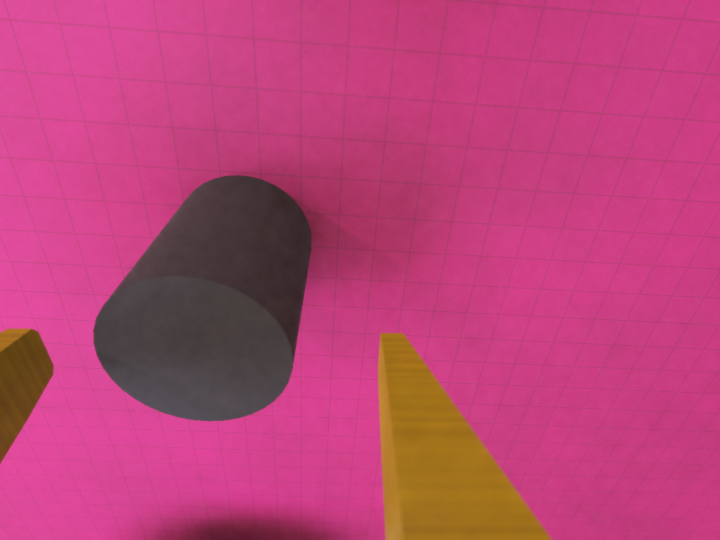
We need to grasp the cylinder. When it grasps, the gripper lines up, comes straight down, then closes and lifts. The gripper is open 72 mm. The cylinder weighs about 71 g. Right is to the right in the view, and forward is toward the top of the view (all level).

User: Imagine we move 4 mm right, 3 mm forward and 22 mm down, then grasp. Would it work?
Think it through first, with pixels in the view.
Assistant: Open fingertips: (109, 280) and (390, 284)
Their height above the table: 33 mm
Way in: clear.
The fingers overlap it by 22 mm from their tips.
Width at the pads: 42 mm
Once gripped, the pads press on it head-on.
Weight: about 71 g
Center of mass: (225, 286), 5 mm horizontally from the middle of where it's gripped
The pads can hold that.
Answer: Yes.
